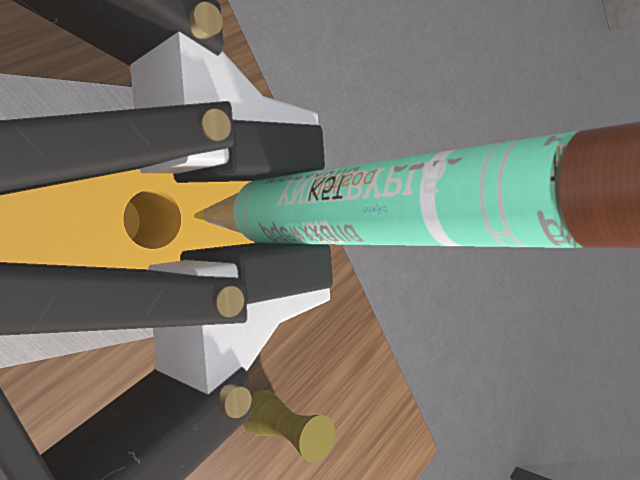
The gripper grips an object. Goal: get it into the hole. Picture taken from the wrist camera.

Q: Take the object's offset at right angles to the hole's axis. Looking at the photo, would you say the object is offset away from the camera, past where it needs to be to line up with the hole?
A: Yes
